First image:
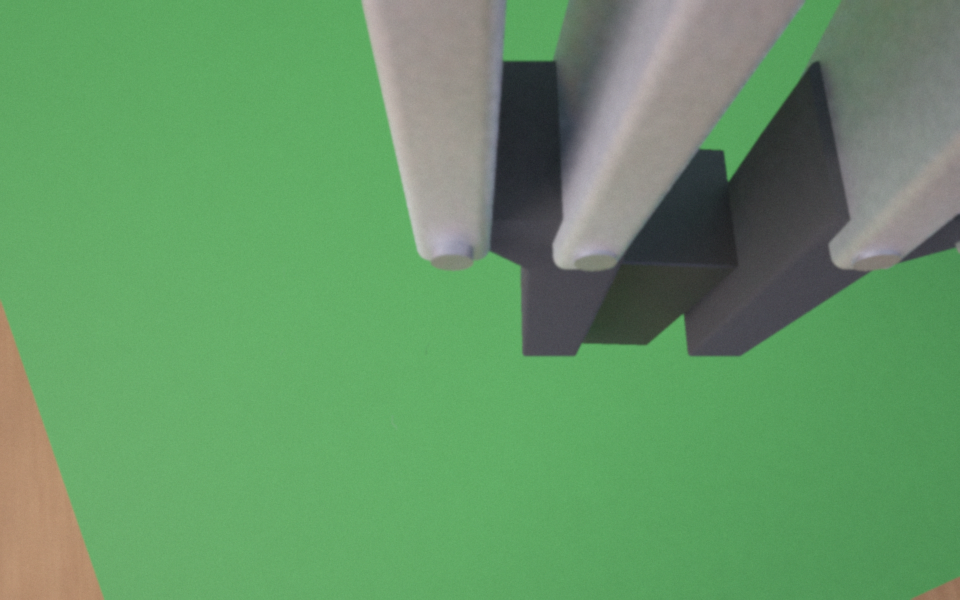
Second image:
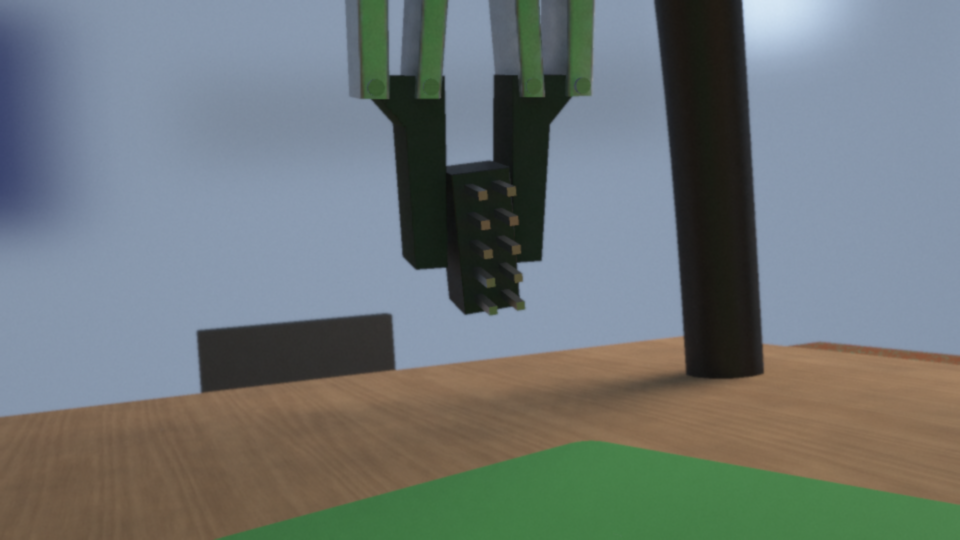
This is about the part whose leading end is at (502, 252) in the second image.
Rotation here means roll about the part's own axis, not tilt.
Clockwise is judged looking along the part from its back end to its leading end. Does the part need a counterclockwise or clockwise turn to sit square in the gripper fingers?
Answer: Counterclockwise
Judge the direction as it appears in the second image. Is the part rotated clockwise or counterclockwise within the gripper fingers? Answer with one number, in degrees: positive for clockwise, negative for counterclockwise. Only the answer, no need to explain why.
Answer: -5
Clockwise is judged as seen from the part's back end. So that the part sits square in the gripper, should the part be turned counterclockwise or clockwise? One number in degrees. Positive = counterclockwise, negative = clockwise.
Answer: 5
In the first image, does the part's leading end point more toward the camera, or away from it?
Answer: Away
